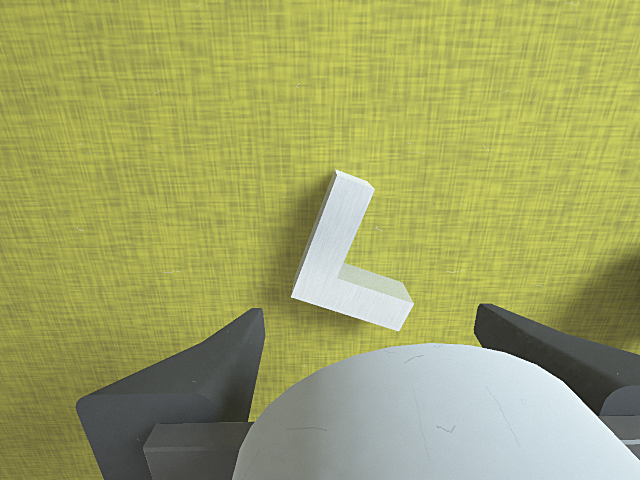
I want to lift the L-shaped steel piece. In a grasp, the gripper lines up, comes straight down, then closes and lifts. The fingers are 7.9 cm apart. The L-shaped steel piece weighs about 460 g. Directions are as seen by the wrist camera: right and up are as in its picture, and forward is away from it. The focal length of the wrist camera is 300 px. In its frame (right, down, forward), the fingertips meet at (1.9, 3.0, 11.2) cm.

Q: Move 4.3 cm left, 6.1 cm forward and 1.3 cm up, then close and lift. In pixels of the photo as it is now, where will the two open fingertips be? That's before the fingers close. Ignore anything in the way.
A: (208, 271) and (345, 268)

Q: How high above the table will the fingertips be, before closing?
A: 1.5 cm

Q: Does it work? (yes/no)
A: no
